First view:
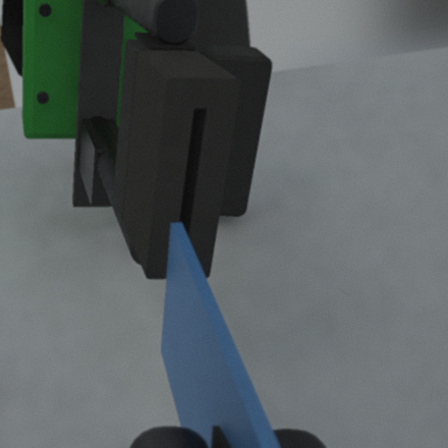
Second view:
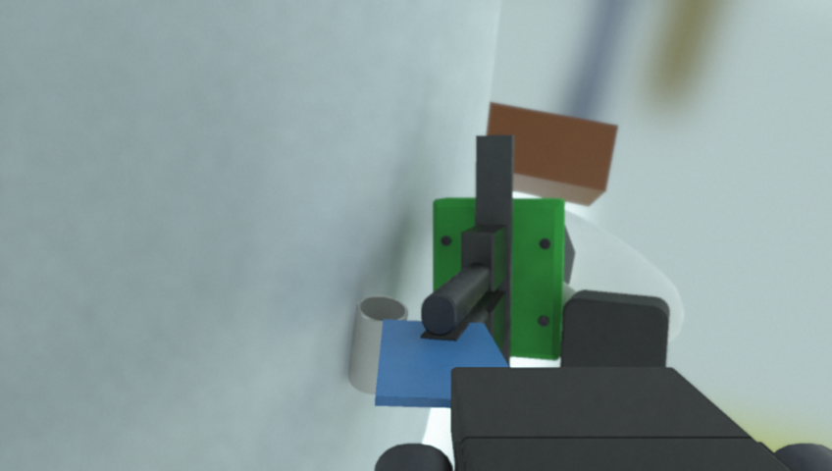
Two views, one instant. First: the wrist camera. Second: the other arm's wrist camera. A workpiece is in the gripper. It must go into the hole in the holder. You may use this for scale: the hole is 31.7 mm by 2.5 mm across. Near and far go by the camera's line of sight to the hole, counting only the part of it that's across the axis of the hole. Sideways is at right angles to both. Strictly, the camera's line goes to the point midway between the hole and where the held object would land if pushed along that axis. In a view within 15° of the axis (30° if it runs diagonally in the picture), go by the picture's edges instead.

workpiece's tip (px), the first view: (170, 289)
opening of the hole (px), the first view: (189, 185)
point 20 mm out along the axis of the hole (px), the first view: (222, 231)
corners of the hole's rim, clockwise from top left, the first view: (194, 108), (206, 108), (186, 255), (174, 255)
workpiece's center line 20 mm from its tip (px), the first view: (191, 353)
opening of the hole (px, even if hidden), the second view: (562, 401)
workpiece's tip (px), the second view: (452, 403)
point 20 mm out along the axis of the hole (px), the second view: (540, 363)
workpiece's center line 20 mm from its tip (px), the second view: (444, 371)
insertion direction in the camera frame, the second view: [0.00, 0.16, -0.99]
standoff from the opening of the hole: 5 mm
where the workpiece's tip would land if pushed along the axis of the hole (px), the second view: (453, 415)
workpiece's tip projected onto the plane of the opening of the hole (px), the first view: (164, 276)
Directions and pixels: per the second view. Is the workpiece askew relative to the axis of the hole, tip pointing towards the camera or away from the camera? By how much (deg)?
3 degrees towards
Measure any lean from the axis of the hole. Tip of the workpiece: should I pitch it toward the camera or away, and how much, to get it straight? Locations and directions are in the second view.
Away, 3°
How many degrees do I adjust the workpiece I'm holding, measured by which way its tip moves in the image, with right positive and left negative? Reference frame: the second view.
-3°
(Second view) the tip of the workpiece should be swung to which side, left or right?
left
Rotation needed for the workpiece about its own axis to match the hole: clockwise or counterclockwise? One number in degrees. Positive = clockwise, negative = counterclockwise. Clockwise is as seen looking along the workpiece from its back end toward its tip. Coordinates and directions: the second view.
3
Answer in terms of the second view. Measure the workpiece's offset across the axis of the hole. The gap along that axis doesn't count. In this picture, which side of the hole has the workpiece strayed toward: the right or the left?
It has strayed toward the left.
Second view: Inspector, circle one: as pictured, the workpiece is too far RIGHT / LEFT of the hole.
Left
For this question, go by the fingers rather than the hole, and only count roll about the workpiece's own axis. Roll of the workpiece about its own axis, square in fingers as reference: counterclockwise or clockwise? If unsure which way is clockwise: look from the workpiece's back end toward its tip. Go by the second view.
counterclockwise
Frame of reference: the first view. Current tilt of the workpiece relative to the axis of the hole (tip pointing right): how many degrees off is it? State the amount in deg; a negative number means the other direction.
4
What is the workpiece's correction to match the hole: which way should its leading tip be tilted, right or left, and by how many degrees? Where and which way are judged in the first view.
Left, 4 degrees
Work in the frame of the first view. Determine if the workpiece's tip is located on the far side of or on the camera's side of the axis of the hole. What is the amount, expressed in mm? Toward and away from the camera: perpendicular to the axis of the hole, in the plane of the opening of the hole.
16 mm to the far side
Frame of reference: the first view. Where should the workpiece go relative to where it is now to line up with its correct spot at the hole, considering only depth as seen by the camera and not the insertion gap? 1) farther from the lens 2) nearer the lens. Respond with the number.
2
